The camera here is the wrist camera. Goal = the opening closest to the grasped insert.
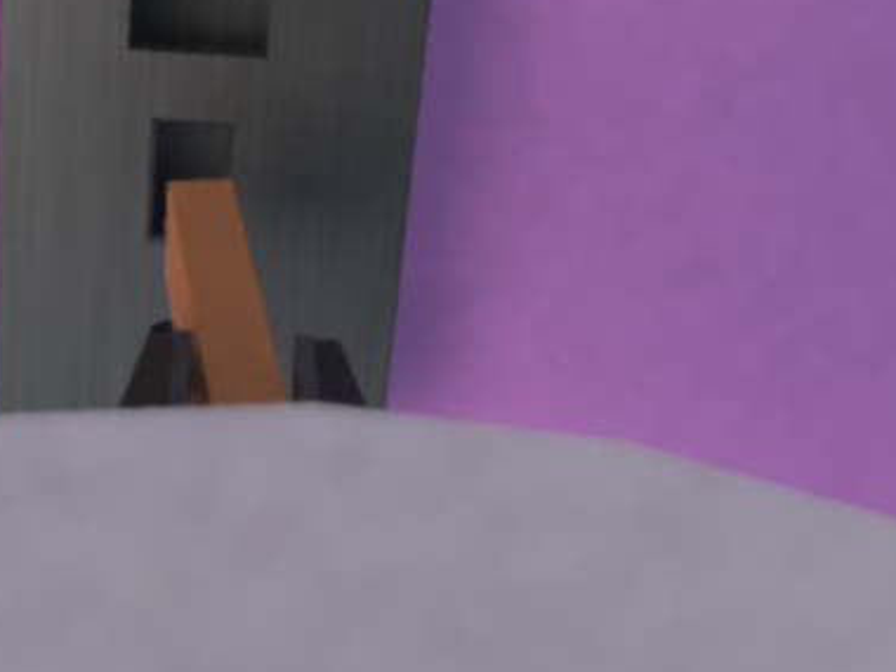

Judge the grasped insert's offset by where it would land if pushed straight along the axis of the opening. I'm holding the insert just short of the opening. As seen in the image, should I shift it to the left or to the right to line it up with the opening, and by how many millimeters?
To the left, 1.3 mm

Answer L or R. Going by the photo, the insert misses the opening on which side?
R

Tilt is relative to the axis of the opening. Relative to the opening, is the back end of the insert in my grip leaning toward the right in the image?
Yes

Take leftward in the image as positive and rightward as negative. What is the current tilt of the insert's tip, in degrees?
10.4°

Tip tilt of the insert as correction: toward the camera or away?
As correction, the tip should be tilted 16.9° away from the camera.

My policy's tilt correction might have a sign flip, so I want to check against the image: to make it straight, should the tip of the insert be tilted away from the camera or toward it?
The tip should be tilted away from the camera.
